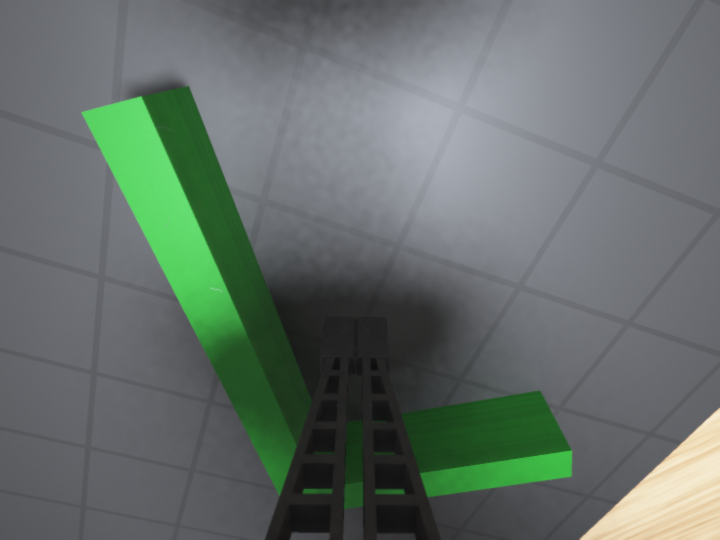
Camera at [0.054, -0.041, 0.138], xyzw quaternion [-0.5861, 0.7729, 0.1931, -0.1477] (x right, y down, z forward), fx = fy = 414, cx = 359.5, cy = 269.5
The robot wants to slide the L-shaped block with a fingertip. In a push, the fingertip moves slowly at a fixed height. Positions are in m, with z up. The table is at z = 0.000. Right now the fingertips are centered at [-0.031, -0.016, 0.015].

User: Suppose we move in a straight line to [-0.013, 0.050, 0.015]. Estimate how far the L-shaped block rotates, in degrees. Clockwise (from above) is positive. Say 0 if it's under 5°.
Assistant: -19

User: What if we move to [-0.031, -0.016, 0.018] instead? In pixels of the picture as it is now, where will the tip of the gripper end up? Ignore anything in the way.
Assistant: [355, 329]
